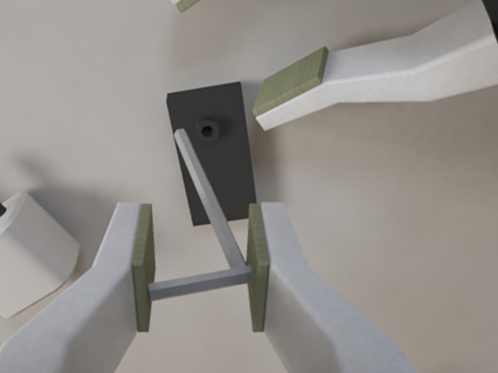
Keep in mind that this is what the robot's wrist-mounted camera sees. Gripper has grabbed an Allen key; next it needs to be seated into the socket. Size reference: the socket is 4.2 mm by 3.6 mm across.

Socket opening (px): (207, 131)
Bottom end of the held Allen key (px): (180, 133)
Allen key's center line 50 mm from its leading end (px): (234, 256)
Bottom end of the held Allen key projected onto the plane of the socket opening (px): (181, 116)
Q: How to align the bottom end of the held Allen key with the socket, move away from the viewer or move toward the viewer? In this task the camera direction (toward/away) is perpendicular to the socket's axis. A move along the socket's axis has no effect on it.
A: Away
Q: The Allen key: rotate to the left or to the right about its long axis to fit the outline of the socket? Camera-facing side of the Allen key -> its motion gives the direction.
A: Left
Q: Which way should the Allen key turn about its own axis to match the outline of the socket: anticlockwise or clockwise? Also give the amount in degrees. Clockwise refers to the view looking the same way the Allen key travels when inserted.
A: Anticlockwise, 9.7 degrees
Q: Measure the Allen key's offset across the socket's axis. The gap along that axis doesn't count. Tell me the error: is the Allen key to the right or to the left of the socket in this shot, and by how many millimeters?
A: To the left, 7.9 millimeters
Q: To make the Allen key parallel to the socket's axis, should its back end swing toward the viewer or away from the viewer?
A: Toward
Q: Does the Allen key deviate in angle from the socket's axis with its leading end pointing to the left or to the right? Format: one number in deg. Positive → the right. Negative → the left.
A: -15.1
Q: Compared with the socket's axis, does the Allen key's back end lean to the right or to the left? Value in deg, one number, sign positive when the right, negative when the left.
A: +15.1
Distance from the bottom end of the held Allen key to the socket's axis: 9.2 mm
